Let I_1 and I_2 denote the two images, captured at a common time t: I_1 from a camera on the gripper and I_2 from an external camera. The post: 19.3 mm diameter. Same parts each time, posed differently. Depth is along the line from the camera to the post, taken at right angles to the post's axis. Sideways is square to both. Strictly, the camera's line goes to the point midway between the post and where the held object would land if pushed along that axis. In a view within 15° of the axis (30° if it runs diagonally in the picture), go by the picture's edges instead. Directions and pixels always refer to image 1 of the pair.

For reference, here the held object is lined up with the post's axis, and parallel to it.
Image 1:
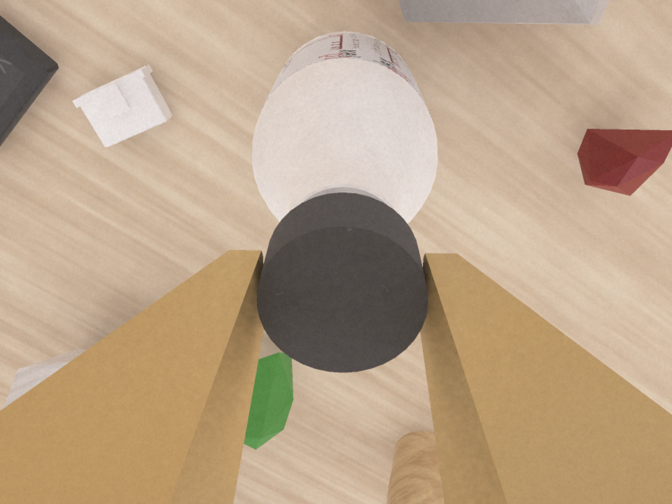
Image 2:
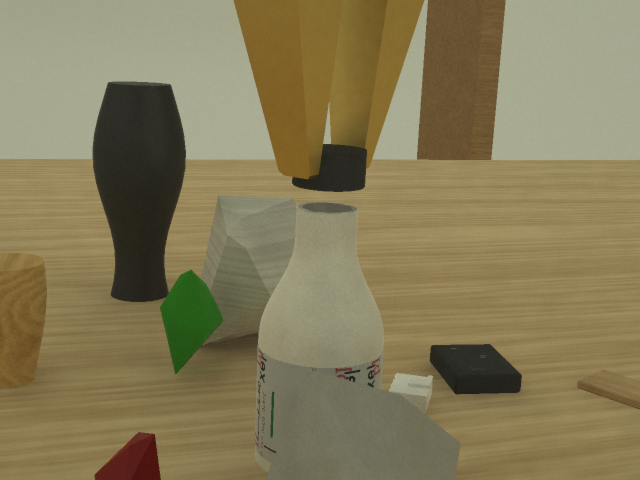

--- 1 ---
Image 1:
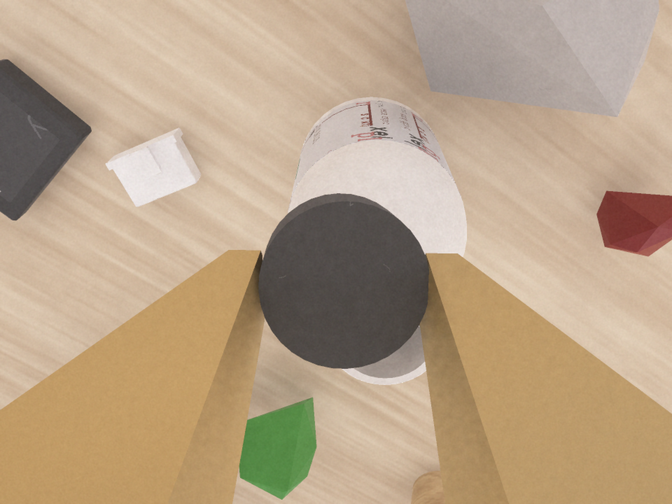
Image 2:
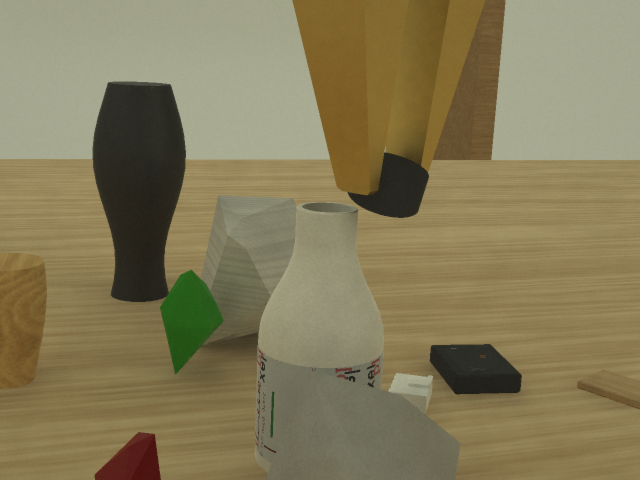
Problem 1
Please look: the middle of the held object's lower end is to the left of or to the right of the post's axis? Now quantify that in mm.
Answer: Left, 6.8 mm
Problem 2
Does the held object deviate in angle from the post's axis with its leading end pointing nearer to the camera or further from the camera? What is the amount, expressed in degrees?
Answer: Further, 17°
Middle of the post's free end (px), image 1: [386, 340]
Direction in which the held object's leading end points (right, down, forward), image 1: [-0.06, -0.18, 0.98]

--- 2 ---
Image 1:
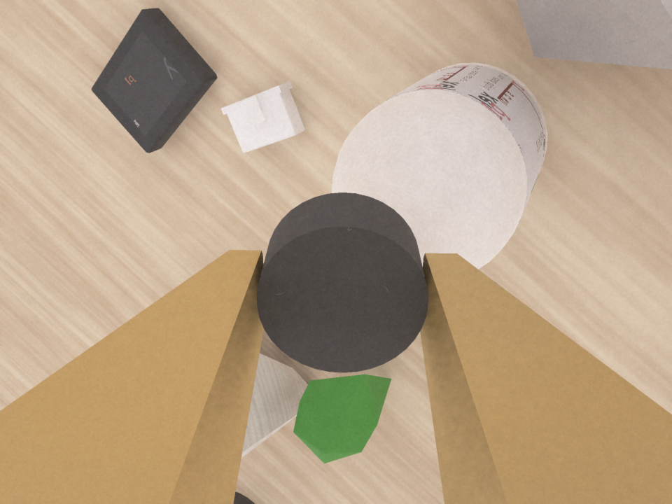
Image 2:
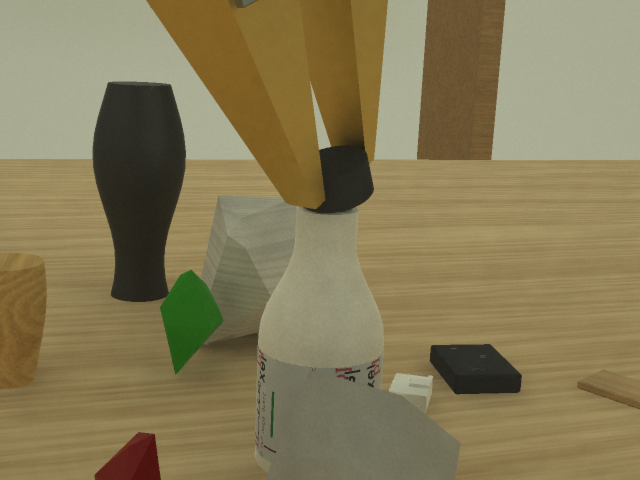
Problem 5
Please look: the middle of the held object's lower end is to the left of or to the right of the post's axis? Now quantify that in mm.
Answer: Left, 2.3 mm
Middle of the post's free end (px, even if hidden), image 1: [354, 272]
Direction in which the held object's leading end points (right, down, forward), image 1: [0.02, -0.46, 0.89]
